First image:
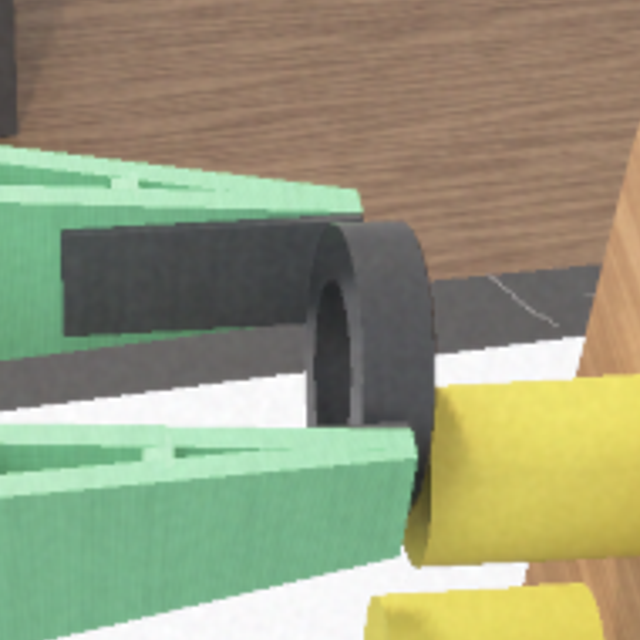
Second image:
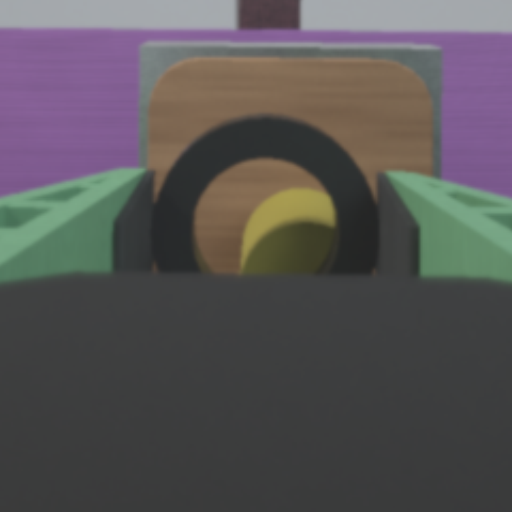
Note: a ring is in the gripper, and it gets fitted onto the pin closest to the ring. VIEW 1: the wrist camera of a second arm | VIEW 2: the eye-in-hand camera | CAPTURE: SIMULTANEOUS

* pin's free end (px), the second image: (307, 290)
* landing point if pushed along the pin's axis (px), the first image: (415, 370)
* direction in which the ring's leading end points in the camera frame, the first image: [1.00, -0.05, 0.04]
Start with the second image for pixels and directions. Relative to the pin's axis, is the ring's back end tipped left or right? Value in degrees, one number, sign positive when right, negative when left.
1
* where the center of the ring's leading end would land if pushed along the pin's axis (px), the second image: (264, 220)
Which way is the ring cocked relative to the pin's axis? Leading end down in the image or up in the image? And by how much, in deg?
2 degrees down
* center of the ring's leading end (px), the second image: (264, 222)
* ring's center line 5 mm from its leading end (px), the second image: (265, 229)
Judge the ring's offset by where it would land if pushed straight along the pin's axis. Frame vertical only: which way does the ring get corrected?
Toward the bottom
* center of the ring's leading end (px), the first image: (401, 371)
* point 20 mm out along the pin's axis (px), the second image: (313, 333)
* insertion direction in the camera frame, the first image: [1.00, -0.05, 0.00]
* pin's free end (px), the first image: (412, 478)
